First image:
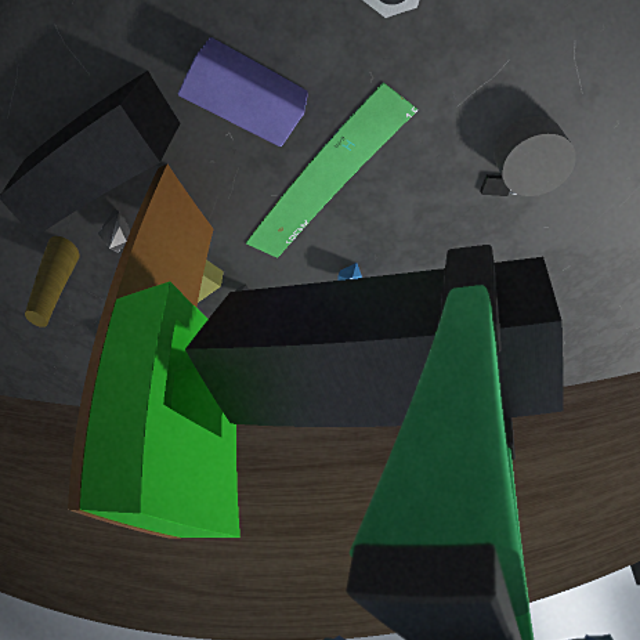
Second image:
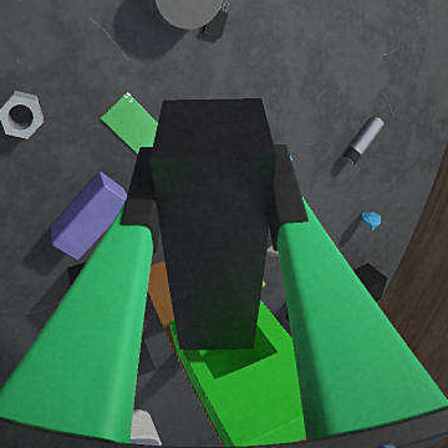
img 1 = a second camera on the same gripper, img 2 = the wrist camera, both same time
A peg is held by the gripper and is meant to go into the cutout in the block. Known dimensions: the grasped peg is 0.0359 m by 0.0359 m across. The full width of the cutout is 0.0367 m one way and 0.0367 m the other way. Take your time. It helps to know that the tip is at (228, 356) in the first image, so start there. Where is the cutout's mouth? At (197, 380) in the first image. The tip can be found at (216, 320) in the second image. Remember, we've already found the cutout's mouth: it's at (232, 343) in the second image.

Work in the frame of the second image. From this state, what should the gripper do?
Swing the peg's back end 4 deg to the left and 10 deg further from the camera, pivoting on its tip. Turn it 23 deg anticlockwise, as seen from its back end. Move the peg 7 mm to the right and 2 mm nearer to the camera. Then guide it straight in.
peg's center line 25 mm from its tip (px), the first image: (283, 355)
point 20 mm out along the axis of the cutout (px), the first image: (236, 372)
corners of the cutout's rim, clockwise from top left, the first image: (176, 318), (225, 361), (221, 437), (163, 404)
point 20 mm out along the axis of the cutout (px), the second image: (229, 321)
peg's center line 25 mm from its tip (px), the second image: (215, 294)
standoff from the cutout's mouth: 20 mm
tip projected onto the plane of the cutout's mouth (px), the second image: (219, 342)
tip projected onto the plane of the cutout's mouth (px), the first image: (189, 365)
